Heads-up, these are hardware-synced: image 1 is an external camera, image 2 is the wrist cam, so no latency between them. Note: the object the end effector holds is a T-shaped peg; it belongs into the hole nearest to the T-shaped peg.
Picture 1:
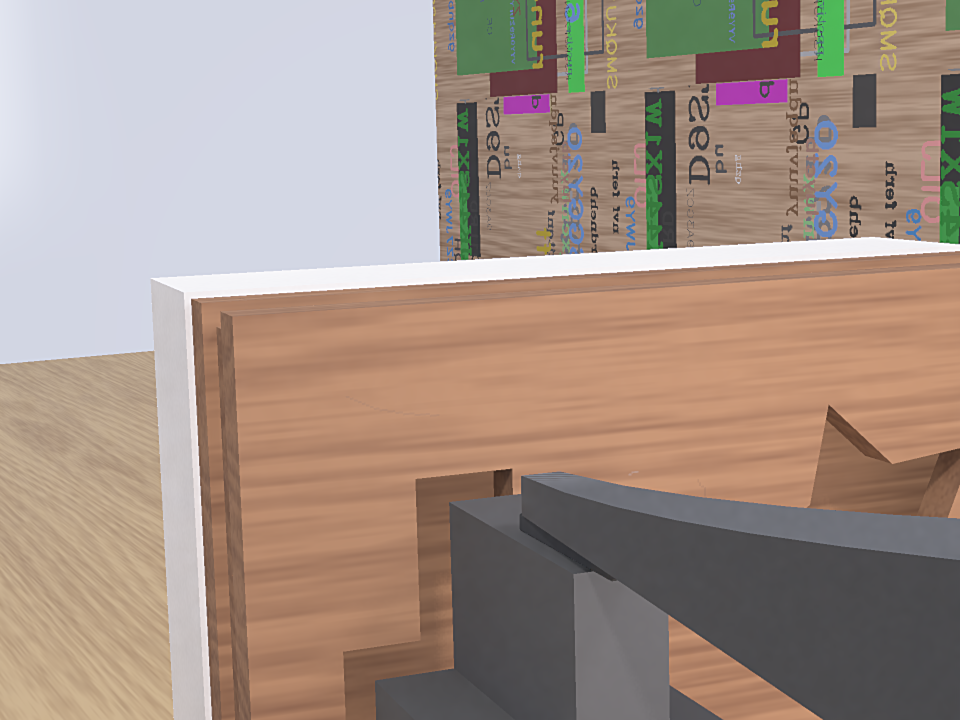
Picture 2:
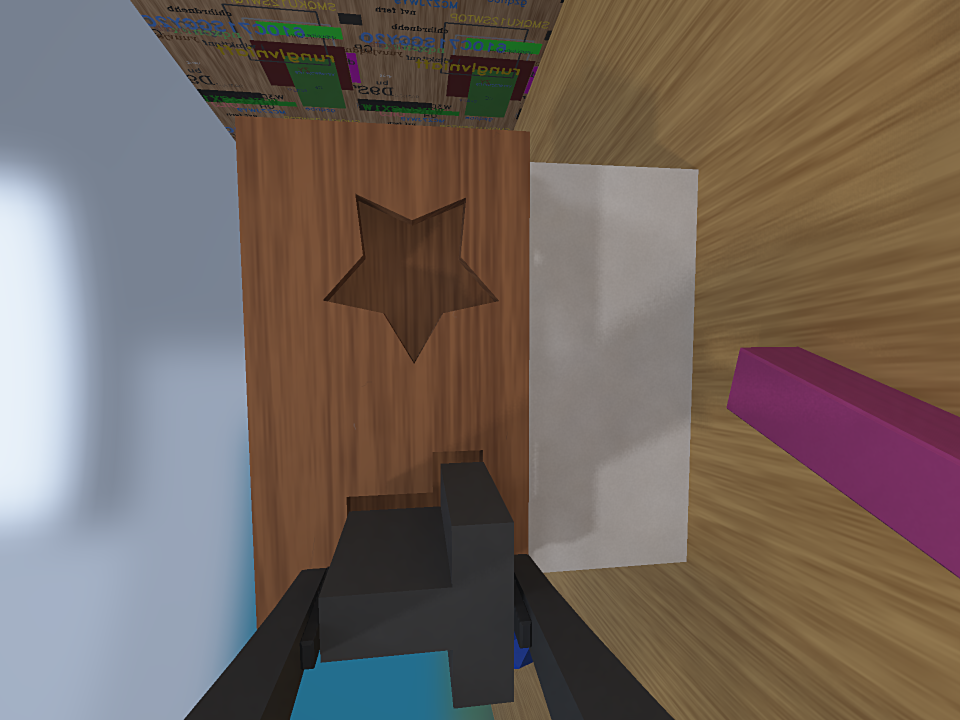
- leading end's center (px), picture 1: (493, 620)
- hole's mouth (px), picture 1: (467, 602)
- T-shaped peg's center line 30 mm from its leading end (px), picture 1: (586, 688)
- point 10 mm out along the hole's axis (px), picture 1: (494, 621)
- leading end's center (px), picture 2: (418, 529)
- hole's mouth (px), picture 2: (416, 518)
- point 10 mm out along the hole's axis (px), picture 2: (416, 534)
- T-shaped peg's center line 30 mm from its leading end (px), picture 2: (419, 592)
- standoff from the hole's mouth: 8.4 mm
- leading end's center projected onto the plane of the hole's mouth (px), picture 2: (417, 517)
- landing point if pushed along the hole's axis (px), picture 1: (471, 604)
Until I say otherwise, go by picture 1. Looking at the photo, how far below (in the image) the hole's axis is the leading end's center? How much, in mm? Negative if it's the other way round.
0.4
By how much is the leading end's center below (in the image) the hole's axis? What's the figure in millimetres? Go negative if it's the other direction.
0.4
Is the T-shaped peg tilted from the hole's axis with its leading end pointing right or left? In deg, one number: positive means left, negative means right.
0
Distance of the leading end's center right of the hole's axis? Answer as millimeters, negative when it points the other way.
0.5
